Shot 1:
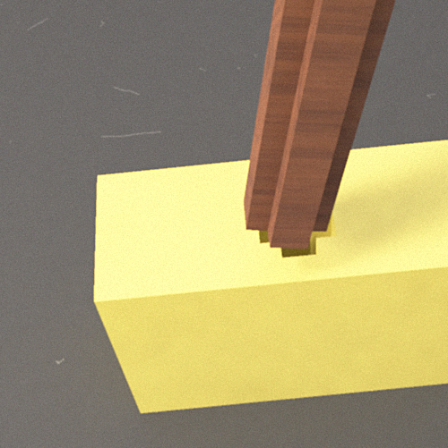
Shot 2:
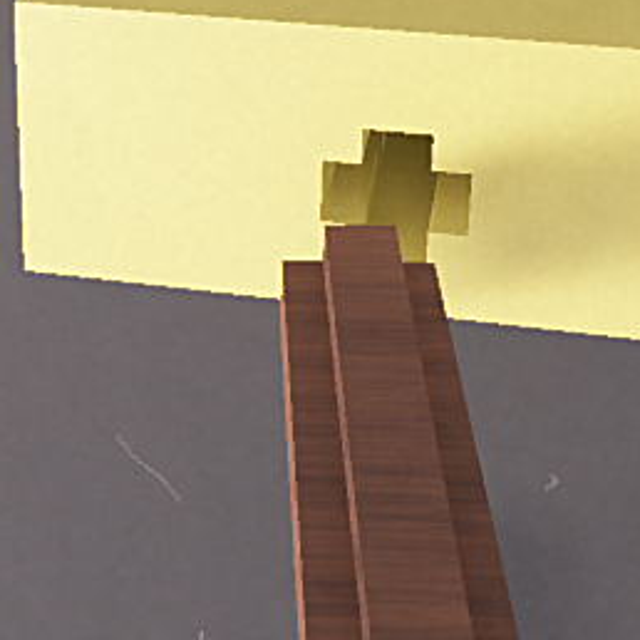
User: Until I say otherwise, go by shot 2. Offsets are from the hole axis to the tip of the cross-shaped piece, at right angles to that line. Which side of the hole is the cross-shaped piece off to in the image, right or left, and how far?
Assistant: Left, 2 mm
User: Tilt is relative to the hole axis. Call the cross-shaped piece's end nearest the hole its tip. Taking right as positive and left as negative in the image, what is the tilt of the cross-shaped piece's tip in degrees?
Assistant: -10°
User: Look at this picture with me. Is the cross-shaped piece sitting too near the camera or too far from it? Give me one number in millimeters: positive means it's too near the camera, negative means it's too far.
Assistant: -7 mm
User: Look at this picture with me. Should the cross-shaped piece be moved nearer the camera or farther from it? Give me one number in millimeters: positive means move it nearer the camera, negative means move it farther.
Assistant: +7 mm
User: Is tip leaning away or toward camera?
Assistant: away
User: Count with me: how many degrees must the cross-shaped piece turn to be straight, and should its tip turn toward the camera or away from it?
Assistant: 2 degrees, toward the camera.
